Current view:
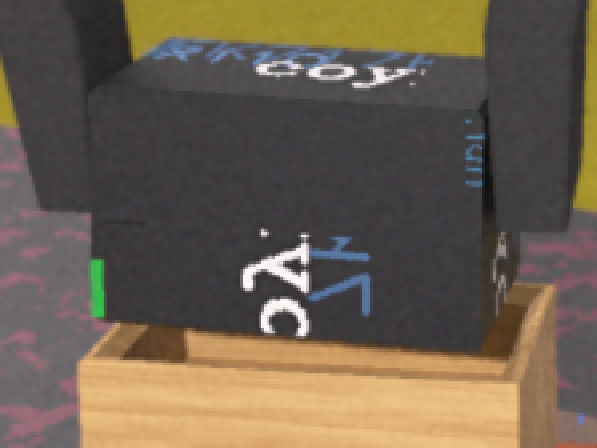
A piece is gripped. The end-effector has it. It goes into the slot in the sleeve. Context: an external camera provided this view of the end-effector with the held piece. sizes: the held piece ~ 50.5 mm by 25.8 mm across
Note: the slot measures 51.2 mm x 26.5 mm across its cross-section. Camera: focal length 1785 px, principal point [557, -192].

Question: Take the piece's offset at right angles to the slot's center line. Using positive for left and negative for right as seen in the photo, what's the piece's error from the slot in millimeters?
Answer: +2.0 mm
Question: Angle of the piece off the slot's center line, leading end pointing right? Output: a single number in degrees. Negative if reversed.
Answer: -1
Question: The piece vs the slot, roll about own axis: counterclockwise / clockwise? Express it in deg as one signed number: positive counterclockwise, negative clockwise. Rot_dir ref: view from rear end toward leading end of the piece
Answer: -1
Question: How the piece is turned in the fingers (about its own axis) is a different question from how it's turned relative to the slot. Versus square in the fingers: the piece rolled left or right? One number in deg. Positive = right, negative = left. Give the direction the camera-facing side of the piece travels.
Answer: -1
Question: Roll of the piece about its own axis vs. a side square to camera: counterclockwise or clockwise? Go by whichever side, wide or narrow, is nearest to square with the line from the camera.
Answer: Clockwise
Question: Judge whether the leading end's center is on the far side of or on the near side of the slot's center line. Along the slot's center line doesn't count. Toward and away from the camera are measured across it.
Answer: Near side
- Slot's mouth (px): [328, 320]
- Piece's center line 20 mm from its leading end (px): [313, 154]
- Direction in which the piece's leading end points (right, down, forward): [-0.02, 0.99, 0.13]
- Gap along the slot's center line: 5.5 mm
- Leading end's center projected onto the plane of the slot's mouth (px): [314, 340]
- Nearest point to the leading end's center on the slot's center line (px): [327, 282]
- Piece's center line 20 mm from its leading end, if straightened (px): [309, 154]
